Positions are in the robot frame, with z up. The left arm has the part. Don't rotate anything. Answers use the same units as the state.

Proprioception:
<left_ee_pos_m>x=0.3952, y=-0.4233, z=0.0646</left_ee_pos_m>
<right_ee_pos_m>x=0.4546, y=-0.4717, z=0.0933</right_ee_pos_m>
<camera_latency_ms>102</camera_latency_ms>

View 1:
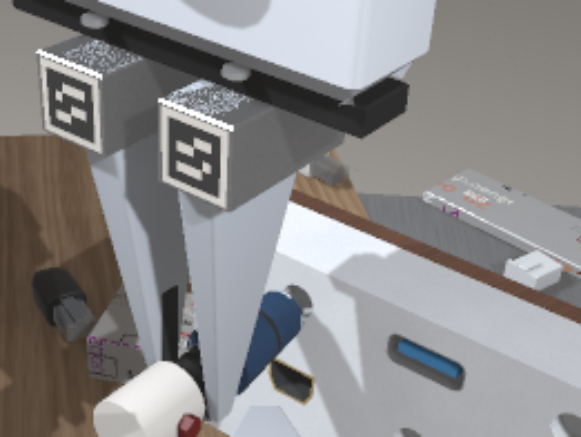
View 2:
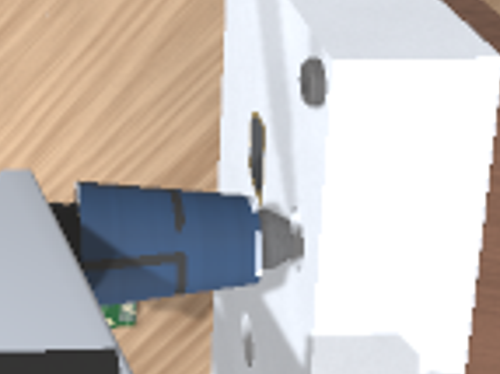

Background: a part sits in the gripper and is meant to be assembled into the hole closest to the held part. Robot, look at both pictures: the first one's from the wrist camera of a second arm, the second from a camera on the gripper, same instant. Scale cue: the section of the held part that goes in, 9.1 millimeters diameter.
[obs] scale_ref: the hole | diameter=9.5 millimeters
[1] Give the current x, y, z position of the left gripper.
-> x=0.3952, y=-0.4233, z=0.0646
